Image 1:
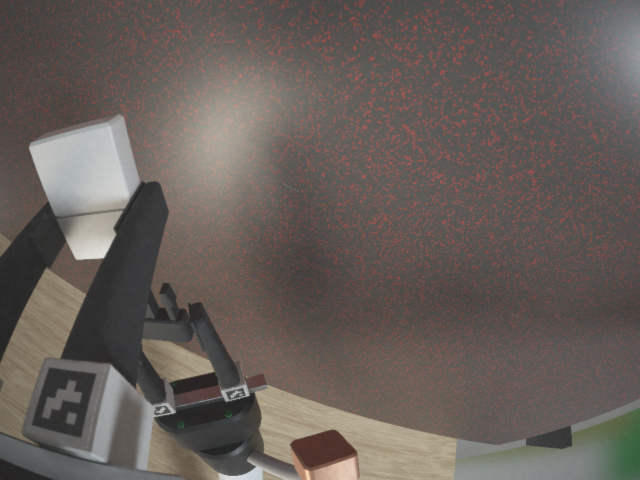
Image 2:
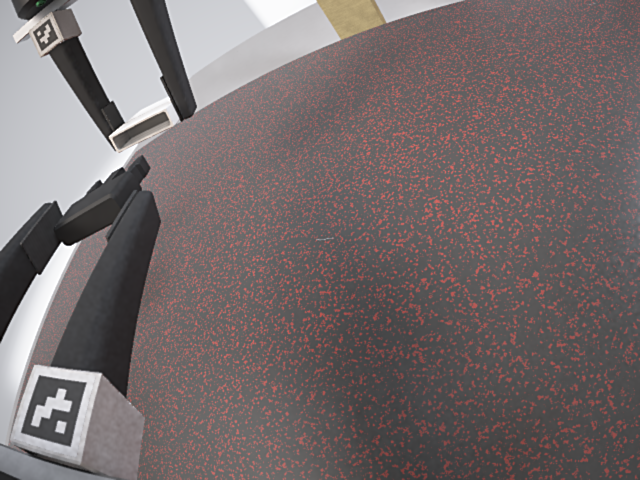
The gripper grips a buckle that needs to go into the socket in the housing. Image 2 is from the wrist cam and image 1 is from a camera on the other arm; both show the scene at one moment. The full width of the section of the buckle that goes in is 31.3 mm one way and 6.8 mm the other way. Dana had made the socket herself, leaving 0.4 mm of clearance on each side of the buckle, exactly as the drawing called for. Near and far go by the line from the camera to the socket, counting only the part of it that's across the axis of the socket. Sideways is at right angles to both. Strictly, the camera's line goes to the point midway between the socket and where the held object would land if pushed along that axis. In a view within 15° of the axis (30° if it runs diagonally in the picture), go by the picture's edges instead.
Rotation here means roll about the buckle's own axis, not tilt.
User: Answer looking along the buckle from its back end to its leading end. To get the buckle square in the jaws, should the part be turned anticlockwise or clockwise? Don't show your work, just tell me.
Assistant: clockwise
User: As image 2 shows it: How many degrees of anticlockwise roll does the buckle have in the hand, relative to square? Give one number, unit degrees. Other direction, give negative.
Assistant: +19
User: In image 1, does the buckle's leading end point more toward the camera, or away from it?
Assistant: toward
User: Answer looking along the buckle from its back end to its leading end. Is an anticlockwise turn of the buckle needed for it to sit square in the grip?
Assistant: no
